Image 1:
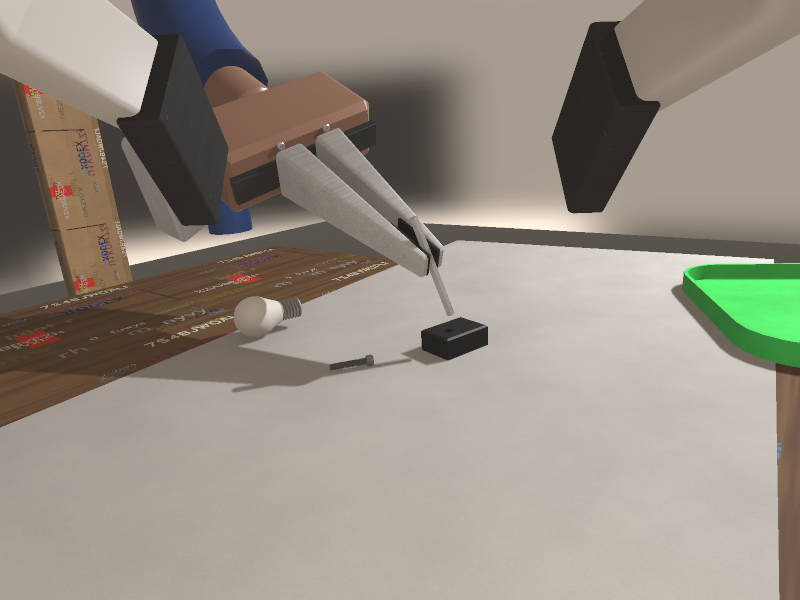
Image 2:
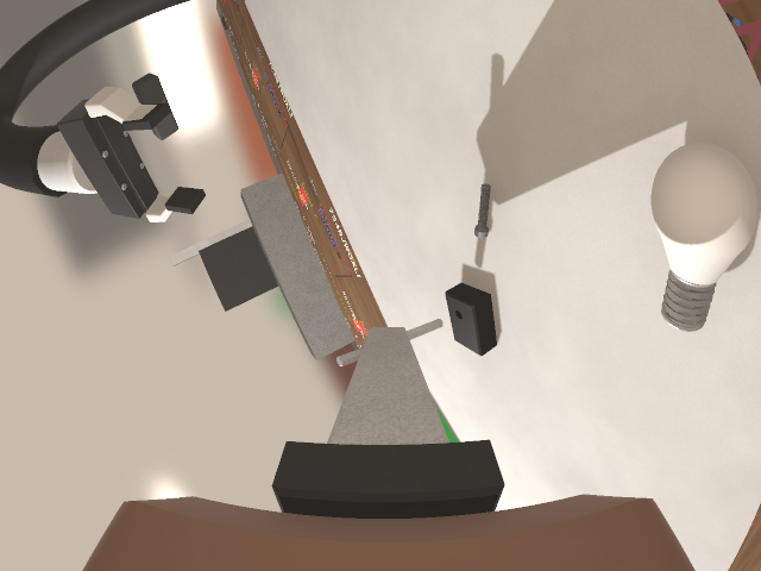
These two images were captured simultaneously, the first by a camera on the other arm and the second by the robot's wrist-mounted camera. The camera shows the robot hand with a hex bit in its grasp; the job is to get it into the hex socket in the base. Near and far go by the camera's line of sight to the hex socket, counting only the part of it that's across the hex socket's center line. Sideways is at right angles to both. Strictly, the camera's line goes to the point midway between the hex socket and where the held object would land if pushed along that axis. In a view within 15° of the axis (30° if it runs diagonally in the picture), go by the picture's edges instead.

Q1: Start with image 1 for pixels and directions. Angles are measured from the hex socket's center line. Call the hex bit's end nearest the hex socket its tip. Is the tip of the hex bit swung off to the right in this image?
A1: Yes.

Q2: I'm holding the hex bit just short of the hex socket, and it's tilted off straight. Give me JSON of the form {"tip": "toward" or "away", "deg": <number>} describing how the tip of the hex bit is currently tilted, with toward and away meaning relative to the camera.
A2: {"tip": "away", "deg": 4}

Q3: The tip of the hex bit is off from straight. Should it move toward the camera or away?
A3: toward

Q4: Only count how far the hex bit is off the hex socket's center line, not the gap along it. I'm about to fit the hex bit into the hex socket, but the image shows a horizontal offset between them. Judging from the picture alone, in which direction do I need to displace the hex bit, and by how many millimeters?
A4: Left, 1.5 mm.

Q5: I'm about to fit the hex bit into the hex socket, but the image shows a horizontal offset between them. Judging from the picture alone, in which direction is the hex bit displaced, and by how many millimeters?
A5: Right, 1.5 mm.

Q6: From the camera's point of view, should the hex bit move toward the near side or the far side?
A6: Toward the far side.

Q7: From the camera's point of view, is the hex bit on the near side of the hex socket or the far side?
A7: The near side.

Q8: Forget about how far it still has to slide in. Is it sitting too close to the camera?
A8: Yes
